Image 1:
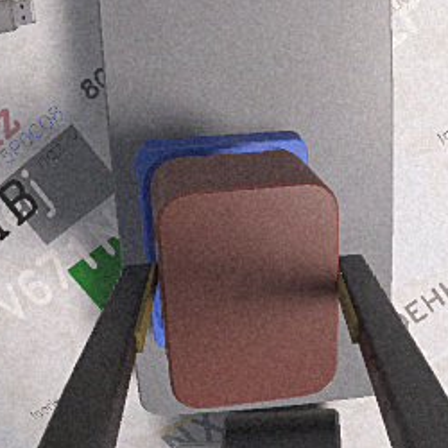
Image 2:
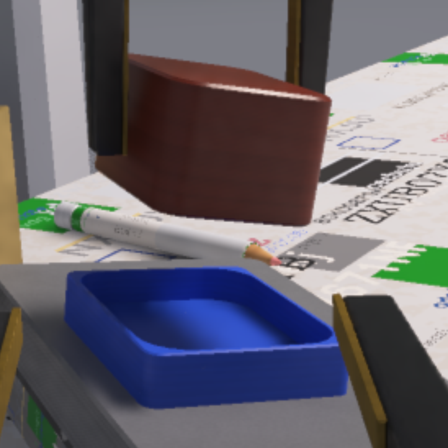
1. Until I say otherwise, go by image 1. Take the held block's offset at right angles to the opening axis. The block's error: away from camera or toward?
Toward the camera.
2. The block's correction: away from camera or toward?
Away from the camera.
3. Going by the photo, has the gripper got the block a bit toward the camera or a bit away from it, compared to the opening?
A bit toward the camera, 7.7 mm.
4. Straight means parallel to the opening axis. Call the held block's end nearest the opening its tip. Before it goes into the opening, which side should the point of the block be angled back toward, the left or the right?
It should be angled back toward the right.
